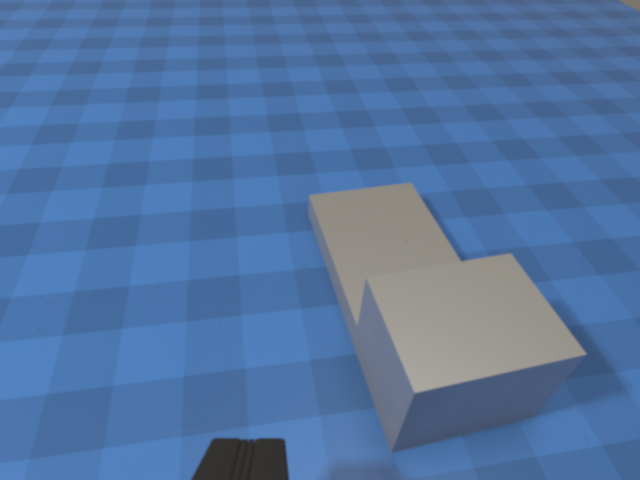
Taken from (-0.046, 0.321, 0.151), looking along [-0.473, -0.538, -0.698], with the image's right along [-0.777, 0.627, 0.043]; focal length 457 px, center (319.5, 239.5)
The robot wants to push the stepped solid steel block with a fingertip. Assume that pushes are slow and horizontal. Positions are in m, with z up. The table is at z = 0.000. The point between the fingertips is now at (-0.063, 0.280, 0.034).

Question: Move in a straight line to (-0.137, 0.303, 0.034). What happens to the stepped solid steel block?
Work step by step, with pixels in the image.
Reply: The push goes from (248, 458) to (504, 360).
In the image, it goes mostly right.
The center of mass is at (423, 306). Projected to the push's height, it's at (434, 272).
The push's line passes below the center of mass.
Pushing right, below the center of mass, turns it counterclockwise.
Answer: It slides, and turns counterclockwise by about 30° (seen from above).

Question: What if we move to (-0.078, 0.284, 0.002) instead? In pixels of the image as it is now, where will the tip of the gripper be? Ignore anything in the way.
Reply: (305, 475)

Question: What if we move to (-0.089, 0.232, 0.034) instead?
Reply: (238, 287)

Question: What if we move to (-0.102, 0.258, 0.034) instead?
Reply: (318, 320)

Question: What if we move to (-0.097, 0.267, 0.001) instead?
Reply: (319, 402)
